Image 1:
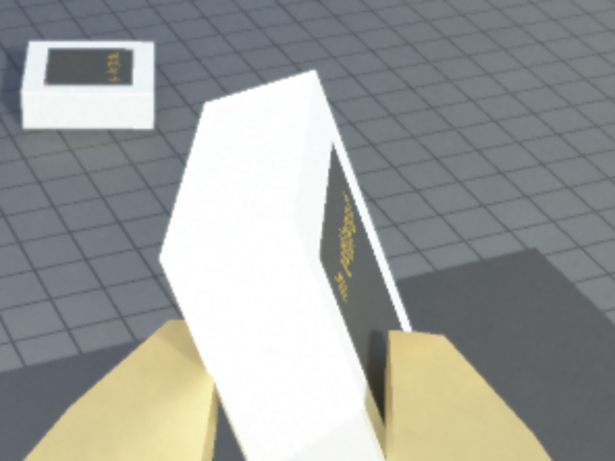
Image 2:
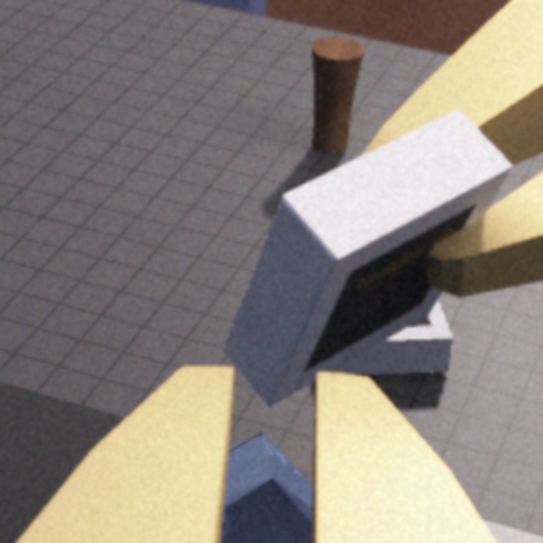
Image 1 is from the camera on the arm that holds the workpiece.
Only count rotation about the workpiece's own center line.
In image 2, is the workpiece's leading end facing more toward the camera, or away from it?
toward
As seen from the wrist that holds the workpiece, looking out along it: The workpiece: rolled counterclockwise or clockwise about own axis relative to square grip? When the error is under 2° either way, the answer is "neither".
counterclockwise
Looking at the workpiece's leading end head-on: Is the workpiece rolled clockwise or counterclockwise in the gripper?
clockwise
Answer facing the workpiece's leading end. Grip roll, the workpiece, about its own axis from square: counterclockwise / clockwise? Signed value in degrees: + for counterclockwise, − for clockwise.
-22.0
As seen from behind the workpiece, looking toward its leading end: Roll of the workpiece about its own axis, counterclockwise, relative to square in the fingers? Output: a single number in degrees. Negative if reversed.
22.0
